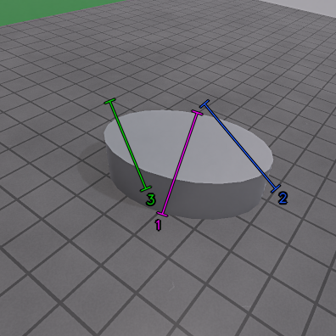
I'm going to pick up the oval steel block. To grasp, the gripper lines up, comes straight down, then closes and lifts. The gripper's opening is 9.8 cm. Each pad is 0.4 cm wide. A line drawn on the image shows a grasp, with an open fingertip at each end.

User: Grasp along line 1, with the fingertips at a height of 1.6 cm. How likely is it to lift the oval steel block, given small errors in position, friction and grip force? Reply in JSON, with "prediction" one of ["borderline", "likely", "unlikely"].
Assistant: {"prediction": "likely"}
